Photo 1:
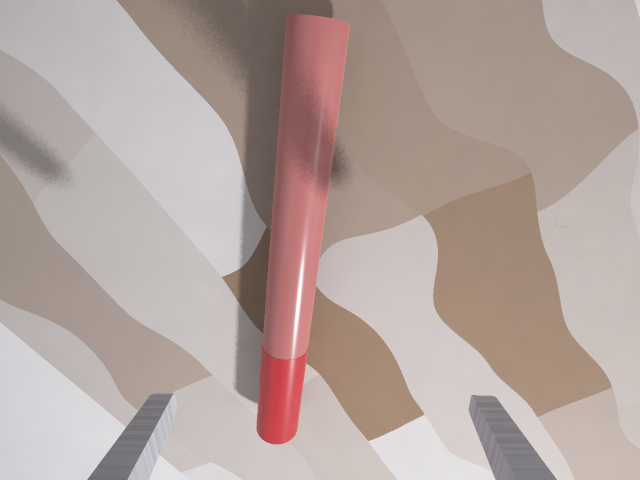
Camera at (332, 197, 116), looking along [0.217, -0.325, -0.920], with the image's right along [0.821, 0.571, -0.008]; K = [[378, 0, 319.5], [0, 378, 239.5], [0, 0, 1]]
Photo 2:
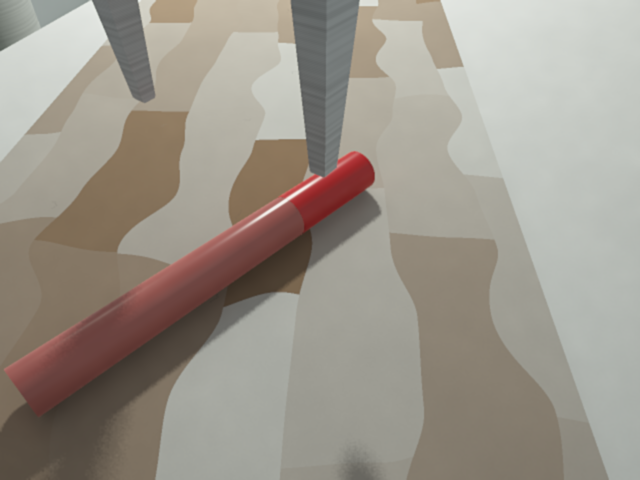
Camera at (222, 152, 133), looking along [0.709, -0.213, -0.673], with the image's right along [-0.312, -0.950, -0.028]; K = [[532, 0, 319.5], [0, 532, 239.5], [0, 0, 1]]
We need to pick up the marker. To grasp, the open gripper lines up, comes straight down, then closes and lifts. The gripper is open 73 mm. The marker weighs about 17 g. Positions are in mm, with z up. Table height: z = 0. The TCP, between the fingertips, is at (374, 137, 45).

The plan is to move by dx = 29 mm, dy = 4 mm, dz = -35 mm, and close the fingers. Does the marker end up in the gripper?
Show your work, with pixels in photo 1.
Open fingertips: (292, 348) and (503, 349)
Their height above the table: 10 mm
Way in: a finger hits the marker at (283, 359).
Answer: No
